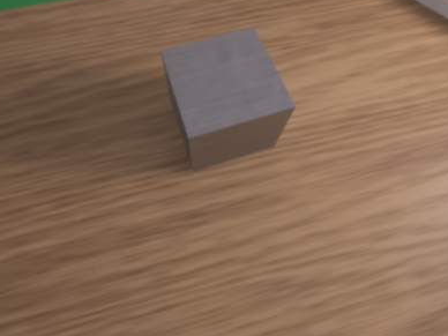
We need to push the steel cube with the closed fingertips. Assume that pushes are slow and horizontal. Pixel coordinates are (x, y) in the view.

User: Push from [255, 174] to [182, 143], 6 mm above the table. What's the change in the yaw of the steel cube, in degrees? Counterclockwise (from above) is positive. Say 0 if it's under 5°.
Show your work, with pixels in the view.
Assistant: In the view, it goes mostly left.
The center of mass is at [221, 102]. Projected to the push's height, it's at [220, 117].
The push's line passes below the center of mass.
Pushing left, below the center of mass, turns it clockwise.
Answer: -30
